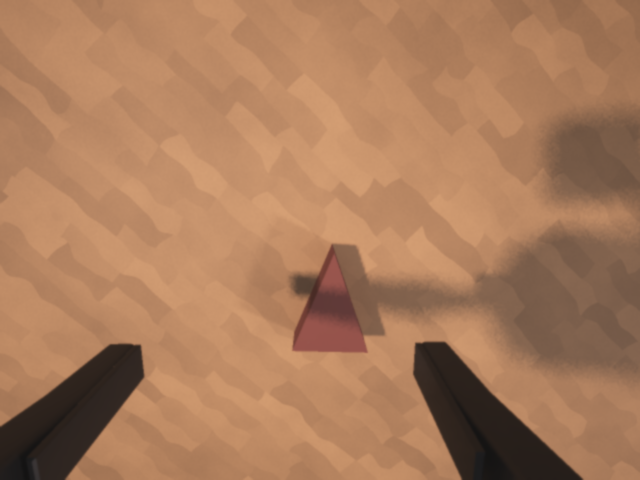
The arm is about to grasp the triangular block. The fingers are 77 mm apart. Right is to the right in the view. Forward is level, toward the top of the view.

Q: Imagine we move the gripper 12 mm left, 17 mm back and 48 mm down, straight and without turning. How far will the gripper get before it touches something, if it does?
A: All the way

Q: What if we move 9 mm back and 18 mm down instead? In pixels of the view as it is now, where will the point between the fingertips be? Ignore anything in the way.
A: [284, 355]

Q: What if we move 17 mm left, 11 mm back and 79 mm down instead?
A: [260, 295]
